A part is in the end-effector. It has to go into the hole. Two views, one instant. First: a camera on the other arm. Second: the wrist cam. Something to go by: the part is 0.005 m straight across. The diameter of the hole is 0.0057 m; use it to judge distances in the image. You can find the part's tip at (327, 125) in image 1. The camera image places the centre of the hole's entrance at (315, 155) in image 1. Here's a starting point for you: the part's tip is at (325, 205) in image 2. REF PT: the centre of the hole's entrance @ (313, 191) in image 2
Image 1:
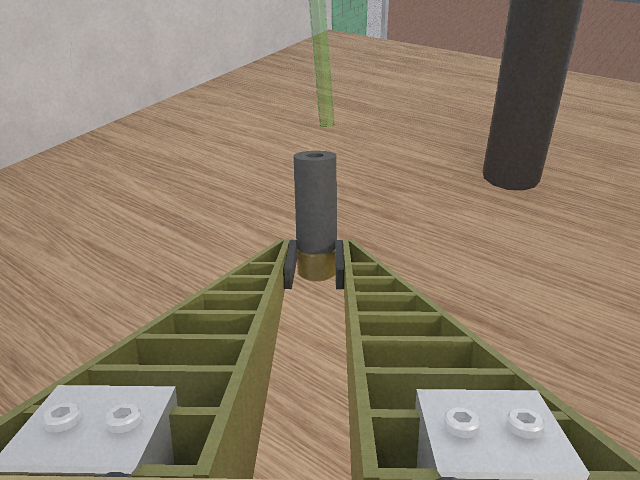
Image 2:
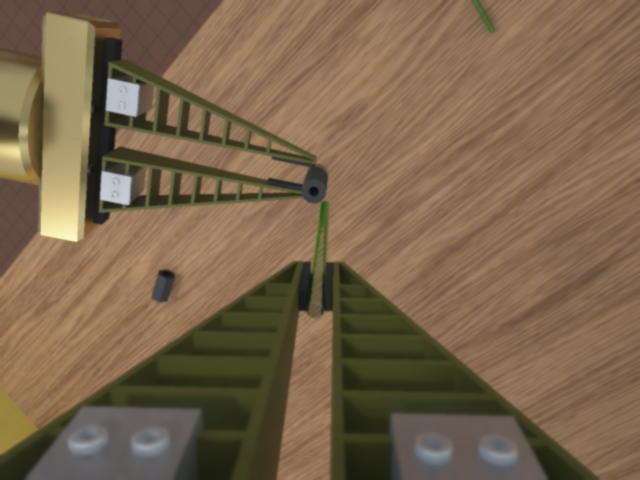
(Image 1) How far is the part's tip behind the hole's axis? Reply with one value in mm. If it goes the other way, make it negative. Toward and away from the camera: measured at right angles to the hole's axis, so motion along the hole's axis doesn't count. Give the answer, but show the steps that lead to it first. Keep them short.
Image 1: tip at (327, 125), hole at (315, 155)
Image 2: tip at (325, 205), hole at (313, 191)
Let g be the gap along the axis, d the offset away from image 1's camera, and s the offset to the right in image 1
s ≈ 4.0 mm
In image 1 it looks 9.5 mm out along the axis: 0.97 g + 0.23 d = 9.5
In image 2 it looks 7.5 mm across the axis (right is positive): 1.0 d + 0.03 s = 7.5
Solving: g = 8.0 mm, d = 7.4 mm
Answer: 7.4
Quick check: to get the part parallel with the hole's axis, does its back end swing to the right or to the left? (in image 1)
Right
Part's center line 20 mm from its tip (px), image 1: (321, 60)
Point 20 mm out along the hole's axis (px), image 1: (313, 89)
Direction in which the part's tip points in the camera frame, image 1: [0.09, 0.92, 0.37]
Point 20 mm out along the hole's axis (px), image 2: (311, 201)
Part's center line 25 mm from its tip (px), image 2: (324, 216)
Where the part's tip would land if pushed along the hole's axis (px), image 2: (325, 201)
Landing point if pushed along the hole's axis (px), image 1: (327, 150)
